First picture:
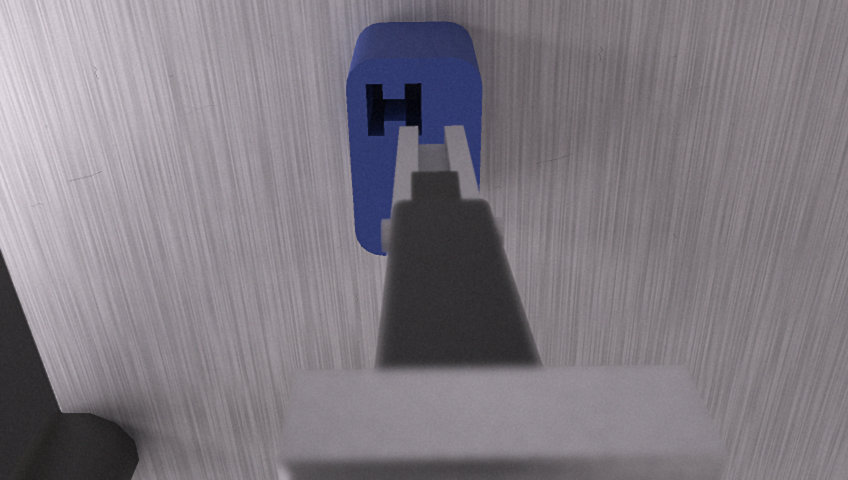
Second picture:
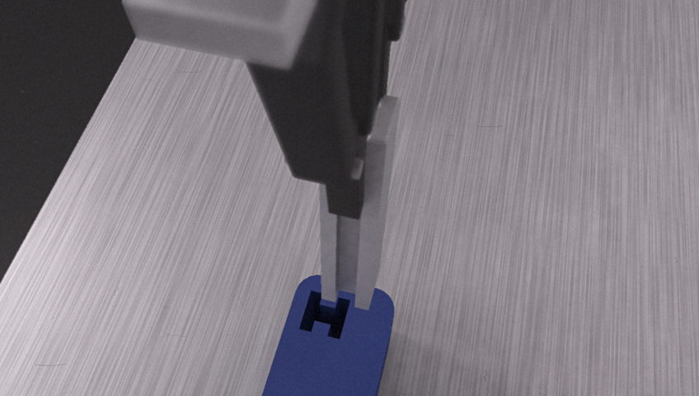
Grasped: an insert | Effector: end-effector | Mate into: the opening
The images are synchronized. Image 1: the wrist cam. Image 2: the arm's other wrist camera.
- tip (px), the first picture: [431, 156]
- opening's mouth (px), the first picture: [394, 110]
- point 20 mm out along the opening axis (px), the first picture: [392, 131]
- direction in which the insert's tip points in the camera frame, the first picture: [-0.01, -0.38, 0.92]
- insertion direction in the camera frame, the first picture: [-0.01, -0.50, 0.86]
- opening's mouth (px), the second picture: [325, 314]
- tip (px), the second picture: [350, 284]
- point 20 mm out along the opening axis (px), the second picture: [323, 299]
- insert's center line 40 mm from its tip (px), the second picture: [354, 228]
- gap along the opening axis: 42.3 mm
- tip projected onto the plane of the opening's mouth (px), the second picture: [351, 319]
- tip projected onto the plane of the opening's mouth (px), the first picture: [429, 107]

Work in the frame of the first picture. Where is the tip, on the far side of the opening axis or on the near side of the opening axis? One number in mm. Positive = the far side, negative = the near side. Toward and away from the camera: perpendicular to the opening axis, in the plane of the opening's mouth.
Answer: -1.2

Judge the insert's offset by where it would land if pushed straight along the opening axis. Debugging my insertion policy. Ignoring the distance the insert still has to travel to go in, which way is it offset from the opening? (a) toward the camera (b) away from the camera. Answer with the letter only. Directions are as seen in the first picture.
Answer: a

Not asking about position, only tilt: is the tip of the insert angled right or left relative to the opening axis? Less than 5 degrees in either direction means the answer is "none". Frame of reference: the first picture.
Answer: none

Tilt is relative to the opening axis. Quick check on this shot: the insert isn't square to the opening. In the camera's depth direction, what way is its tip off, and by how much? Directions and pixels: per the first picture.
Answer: Away from the camera, 8°

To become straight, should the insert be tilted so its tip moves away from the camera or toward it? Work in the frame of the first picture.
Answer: It should be tilted so its tip moves toward the camera.

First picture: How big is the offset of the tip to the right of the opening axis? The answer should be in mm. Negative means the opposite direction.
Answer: 12.4

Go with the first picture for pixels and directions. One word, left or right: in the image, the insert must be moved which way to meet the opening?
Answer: left

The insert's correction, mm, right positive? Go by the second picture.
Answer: -12.0 mm

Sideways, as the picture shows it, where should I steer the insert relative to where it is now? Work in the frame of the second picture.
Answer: Further left

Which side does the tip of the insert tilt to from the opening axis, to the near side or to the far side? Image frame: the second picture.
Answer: near side
